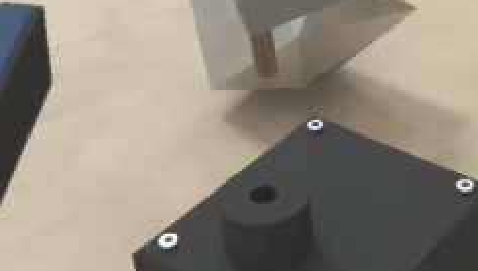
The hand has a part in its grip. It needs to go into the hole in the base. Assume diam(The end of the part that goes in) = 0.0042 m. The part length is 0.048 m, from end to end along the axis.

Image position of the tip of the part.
(267, 73)
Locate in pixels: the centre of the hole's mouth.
(263, 194)
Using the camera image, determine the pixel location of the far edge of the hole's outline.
(262, 186)
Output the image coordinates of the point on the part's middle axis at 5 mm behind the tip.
(263, 50)
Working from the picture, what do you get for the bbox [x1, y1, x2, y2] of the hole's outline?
[250, 186, 276, 202]
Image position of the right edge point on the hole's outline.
(276, 192)
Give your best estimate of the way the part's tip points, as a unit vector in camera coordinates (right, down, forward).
[0.10, 0.89, 0.45]
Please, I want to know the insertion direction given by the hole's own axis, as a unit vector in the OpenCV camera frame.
[0.05, 0.87, 0.48]
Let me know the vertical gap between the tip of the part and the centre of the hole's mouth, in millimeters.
27
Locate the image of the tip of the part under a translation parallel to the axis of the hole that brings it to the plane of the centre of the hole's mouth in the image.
(279, 188)
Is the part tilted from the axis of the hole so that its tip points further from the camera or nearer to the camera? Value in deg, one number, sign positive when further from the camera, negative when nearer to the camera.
-3
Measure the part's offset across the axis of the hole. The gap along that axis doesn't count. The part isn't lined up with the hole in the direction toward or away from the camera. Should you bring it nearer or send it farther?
Nearer
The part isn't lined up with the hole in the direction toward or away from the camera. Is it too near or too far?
Too far
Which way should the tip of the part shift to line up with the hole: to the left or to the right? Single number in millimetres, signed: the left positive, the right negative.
3
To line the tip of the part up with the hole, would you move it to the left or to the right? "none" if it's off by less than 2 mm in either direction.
left
